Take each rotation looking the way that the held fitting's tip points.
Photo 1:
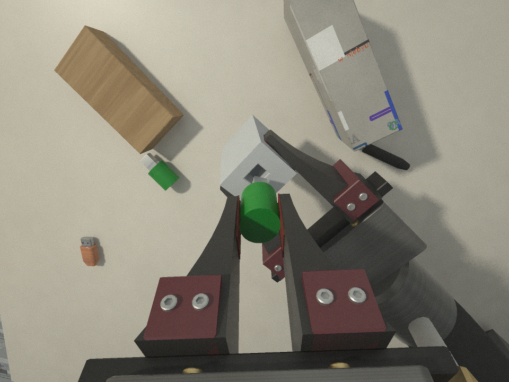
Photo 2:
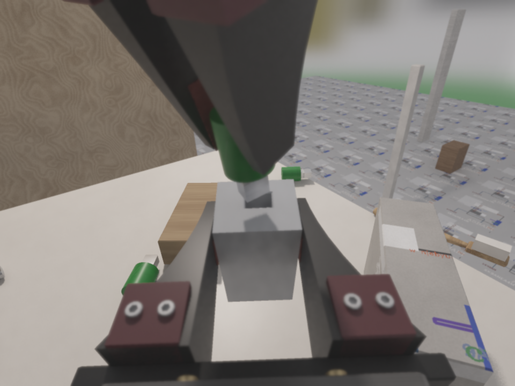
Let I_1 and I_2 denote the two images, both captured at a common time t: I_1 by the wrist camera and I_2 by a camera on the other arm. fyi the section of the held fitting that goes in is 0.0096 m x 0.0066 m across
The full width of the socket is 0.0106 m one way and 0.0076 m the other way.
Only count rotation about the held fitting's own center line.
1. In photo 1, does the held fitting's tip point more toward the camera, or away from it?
Away

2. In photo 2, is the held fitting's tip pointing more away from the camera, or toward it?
Away

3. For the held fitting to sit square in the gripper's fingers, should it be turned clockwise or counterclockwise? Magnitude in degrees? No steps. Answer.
17° counterclockwise
